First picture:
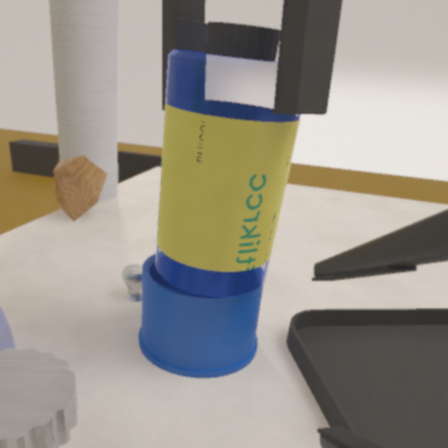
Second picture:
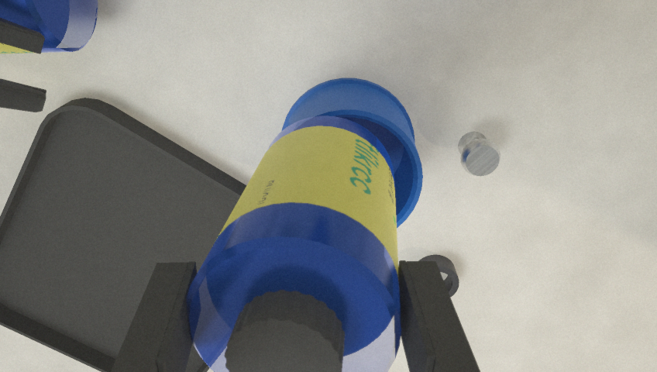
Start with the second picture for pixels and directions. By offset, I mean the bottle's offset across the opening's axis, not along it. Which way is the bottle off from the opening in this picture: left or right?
left
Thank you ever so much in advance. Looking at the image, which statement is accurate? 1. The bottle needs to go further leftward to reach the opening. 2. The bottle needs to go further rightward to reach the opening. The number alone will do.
2
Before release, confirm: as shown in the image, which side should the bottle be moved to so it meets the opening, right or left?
Right
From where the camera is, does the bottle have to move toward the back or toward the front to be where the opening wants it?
back
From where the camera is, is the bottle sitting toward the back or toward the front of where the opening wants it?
front
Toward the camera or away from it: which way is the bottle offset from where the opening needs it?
Toward
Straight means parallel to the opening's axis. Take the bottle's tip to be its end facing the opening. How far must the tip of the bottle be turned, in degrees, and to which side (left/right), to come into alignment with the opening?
4 degrees, left
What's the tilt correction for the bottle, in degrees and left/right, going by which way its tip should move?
4° left
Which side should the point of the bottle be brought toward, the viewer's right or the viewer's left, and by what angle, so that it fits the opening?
The viewer's left, 4°
